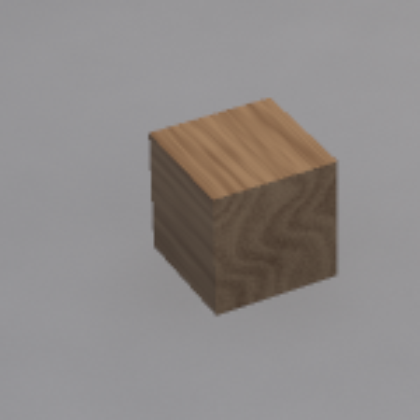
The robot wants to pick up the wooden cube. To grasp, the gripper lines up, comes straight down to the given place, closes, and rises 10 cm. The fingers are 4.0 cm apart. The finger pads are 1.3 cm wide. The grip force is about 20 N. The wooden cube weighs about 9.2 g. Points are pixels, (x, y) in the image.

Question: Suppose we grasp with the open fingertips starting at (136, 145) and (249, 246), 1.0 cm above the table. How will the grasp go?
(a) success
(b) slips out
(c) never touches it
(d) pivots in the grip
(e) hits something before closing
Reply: e
